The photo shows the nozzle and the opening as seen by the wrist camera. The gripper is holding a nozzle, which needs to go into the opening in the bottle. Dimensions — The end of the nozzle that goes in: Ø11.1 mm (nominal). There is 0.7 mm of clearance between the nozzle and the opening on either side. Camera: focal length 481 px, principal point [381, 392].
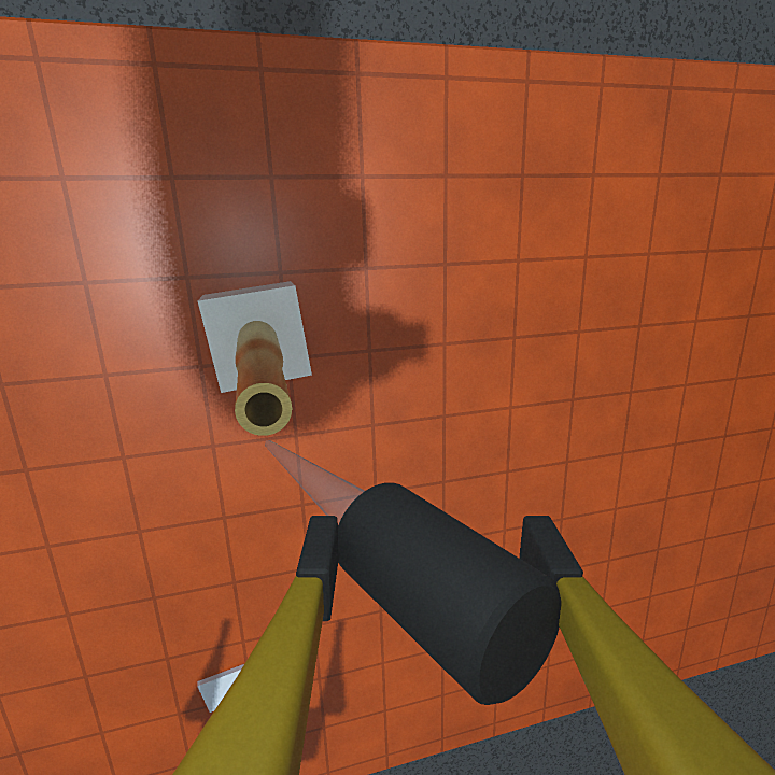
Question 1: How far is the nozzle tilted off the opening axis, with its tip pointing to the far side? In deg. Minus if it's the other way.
0
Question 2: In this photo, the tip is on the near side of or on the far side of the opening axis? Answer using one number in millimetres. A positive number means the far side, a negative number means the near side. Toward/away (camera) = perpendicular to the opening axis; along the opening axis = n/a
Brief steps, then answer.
Tip at [268, 443], opening at [263, 409]
Gap along the axis ≈ 29.7 mm
Pushed straight in, it lands at [265, 410]
Its miss has a component of 0.6 px to the far side
Scale that way ≈ 2.77 px/mm
Offset = 0.6 / 2.77 = 0.2 mm
Final answer: 0.2
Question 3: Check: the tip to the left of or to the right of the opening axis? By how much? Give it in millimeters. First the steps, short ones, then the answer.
Tip at [268, 443], opening at [263, 409]
Gap along the axis ≈ 29.7 mm
Pushed straight in, it lands at [265, 410]
Its miss has a component of 1.2 px right
Scale that way ≈ 3.02 px/mm
Offset = 1.2 / 3.02 = 0.4 mm
Final answer: right, 0.4 mm
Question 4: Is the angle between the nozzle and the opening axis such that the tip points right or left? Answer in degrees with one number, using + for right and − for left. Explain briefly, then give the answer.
Tip at [268, 443]
50 mm back along its center line: [367, 521]
If it were straight, that would be at [278, 546]
The difference has a component of 92.4 px right
At about 5.14 px/mm, that's 92.4 / 5.14 = 18.0 mm
Its tail end leans asin(18.0 / 50) = 21° that way, so its tip points left
Final answer: -21
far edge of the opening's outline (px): [265, 426]
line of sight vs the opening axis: 19 deg
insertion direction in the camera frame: [-0.25, -0.29, 0.92]
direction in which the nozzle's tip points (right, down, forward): [-0.59, -0.23, 0.78]
